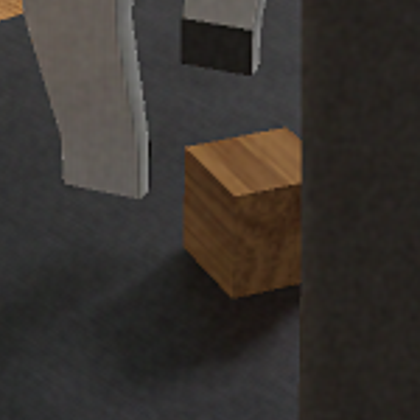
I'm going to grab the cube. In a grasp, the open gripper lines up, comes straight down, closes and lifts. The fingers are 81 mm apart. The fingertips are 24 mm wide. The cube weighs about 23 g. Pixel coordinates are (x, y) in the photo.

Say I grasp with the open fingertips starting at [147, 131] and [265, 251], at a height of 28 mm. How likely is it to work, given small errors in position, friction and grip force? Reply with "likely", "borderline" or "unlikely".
likely
